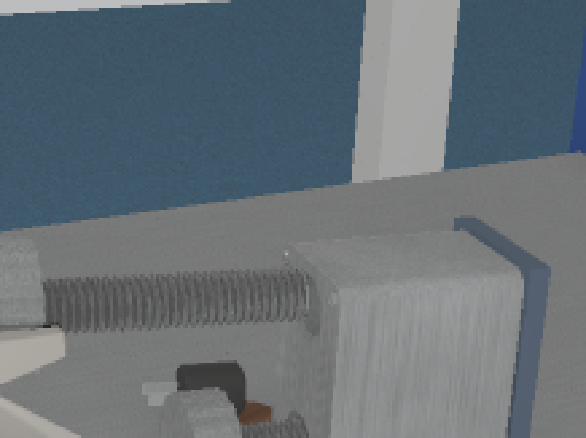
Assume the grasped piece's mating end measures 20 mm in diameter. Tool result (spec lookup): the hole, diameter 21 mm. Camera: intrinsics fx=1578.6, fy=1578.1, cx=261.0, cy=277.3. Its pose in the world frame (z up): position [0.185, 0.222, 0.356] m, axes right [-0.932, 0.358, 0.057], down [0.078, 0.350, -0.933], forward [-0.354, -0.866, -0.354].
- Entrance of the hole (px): (307, 307)
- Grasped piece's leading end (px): (301, 293)
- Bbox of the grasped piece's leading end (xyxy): [293, 268, 310, 318]
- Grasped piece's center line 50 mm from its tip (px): (166, 300)
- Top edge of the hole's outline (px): (304, 278)
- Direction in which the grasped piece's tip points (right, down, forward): [0.95, -0.05, 0.32]
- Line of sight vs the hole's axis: 68°
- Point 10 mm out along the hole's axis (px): (281, 310)
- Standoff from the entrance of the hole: 1.6 mm
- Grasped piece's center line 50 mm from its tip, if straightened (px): (168, 305)
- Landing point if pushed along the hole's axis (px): (305, 293)
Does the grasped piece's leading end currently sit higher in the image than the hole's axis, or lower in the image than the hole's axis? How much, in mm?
Higher, 5.2 mm
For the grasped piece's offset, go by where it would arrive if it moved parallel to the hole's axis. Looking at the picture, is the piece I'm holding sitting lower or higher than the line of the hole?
higher
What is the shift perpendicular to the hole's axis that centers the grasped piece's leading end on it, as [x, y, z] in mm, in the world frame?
[0.0, 2.6, -4.6]
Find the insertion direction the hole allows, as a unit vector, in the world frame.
[-1.00, 0.00, 0.00]
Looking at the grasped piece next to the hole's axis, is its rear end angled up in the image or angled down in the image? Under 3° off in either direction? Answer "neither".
neither
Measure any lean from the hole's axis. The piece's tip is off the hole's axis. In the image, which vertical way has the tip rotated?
Down
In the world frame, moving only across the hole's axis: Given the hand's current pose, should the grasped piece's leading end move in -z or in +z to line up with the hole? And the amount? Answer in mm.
-z, 4.6 mm
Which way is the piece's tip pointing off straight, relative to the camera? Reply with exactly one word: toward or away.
toward
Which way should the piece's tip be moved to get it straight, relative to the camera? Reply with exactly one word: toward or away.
away
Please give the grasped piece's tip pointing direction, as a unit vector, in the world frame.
[-1.00, 0.05, -0.02]
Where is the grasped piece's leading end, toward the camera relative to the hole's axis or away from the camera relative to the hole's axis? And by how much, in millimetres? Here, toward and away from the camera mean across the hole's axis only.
Can't tell exactly from this view: probably between 3.0 mm toward and 8.0 mm away. I'd look again from closer, or from another side.
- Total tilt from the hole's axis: 3°
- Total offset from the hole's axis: 5.2 mm
